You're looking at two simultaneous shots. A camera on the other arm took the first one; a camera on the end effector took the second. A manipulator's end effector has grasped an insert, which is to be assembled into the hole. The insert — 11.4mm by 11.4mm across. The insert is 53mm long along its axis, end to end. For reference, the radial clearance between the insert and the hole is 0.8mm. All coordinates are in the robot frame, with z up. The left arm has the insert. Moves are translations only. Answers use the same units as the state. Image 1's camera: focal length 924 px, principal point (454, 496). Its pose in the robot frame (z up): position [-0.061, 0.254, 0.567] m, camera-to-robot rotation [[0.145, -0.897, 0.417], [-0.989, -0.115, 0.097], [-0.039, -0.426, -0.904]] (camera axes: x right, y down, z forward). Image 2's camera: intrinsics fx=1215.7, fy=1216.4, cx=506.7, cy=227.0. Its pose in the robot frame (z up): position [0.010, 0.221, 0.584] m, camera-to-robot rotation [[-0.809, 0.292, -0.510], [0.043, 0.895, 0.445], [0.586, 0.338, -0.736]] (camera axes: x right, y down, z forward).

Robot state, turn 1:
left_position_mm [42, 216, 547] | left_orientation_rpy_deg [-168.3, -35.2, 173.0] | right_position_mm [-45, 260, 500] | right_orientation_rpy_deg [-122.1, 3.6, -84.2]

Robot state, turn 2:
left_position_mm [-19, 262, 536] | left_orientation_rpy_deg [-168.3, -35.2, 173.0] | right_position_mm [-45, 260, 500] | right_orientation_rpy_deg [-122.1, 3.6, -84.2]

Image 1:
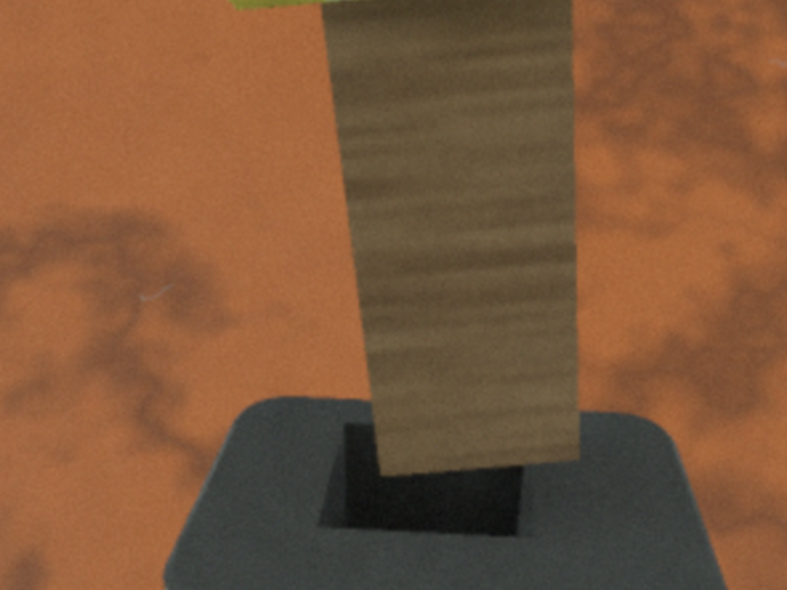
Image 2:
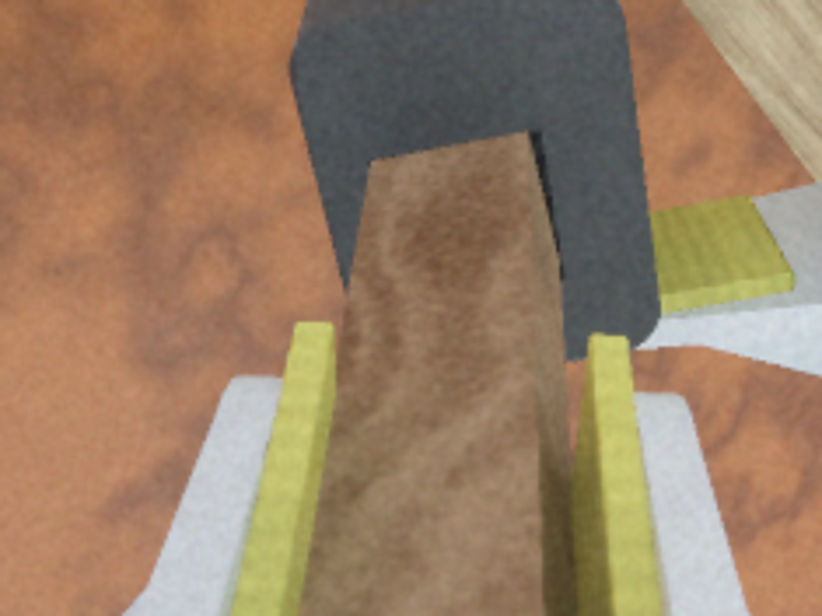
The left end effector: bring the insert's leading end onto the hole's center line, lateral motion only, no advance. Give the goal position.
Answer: [-19, 265, 536]
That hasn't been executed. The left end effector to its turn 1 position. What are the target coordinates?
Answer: [42, 216, 547]
